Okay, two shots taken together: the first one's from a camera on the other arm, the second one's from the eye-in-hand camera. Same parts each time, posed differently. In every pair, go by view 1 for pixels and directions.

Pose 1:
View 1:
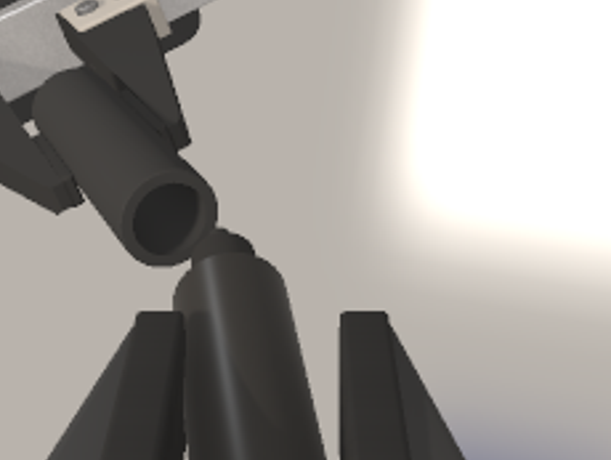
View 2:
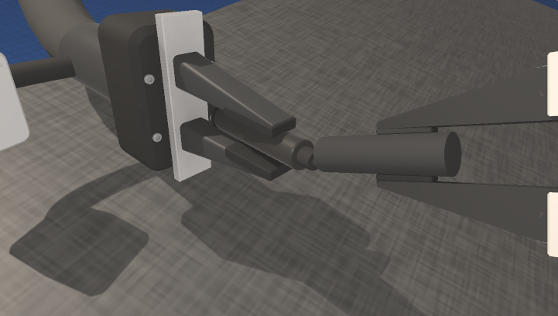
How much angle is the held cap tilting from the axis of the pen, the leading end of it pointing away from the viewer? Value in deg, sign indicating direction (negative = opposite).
-9

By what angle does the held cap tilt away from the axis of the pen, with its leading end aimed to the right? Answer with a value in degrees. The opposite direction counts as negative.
16

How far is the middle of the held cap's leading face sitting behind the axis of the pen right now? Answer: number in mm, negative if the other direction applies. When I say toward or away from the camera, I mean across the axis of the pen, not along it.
-2.3
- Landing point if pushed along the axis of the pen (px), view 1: [171, 229]
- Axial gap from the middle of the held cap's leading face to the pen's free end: 2.3 mm

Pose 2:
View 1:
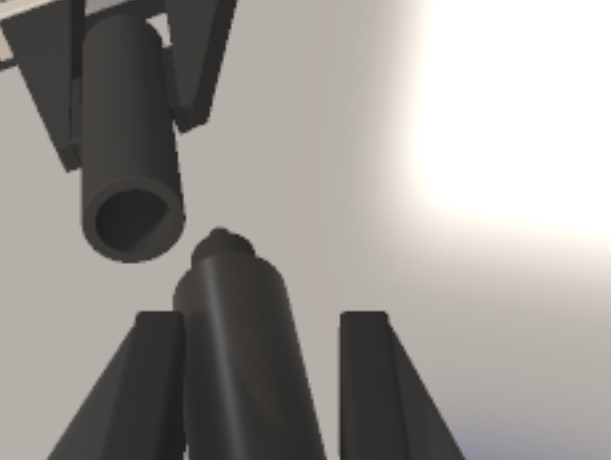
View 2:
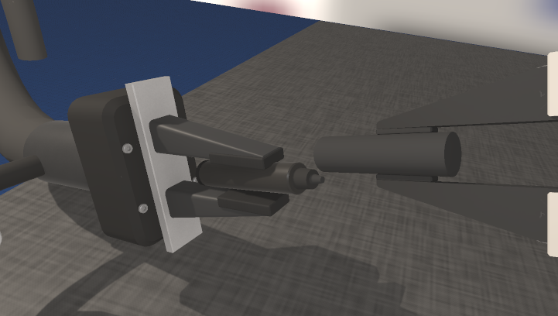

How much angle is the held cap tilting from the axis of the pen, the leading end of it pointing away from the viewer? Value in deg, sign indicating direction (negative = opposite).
0

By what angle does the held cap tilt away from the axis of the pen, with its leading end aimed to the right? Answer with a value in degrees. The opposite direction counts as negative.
0

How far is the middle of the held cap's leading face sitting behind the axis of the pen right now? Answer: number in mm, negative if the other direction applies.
-1.1
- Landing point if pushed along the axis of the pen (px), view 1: [134, 240]
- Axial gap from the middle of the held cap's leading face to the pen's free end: 4.5 mm

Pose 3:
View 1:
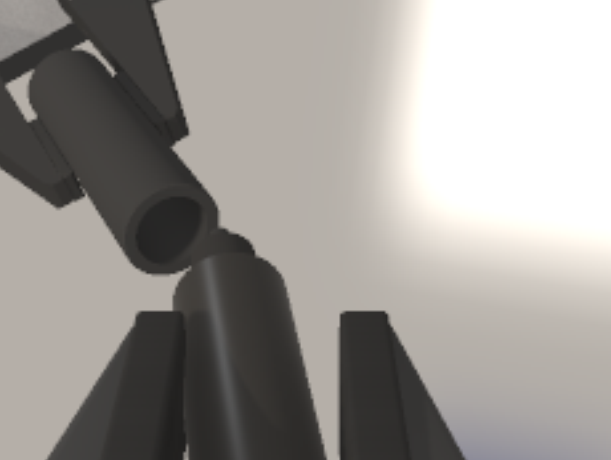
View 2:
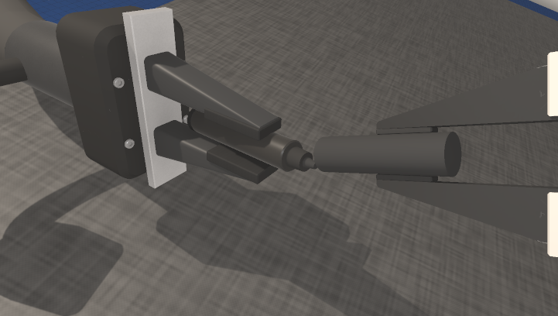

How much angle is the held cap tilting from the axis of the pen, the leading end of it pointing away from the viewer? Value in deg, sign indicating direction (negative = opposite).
-2

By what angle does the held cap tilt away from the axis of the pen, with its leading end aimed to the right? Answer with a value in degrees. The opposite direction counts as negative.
17

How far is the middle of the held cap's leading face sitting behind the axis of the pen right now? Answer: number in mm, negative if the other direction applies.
0.6
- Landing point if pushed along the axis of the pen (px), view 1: [174, 246]
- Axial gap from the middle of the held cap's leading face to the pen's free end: 3.9 mm

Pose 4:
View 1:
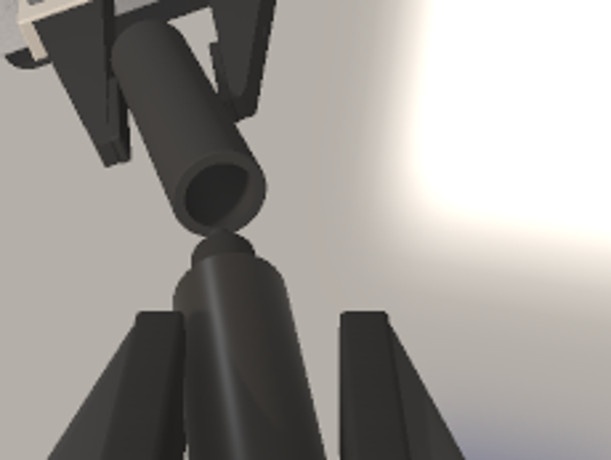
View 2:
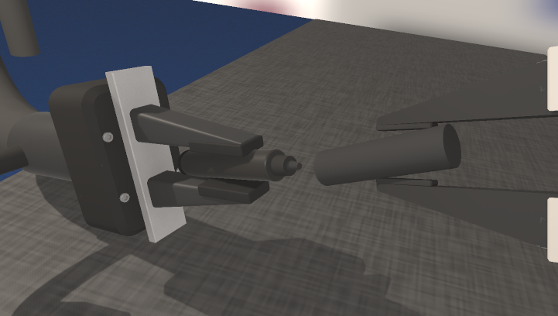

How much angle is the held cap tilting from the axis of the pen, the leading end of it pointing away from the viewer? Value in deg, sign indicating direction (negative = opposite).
-2

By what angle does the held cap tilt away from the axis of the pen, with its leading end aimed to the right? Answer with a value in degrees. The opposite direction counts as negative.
9

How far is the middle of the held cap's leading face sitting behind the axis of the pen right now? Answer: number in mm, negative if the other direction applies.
1.7
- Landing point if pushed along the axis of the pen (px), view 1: [228, 244]
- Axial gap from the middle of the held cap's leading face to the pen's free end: 12.5 mm
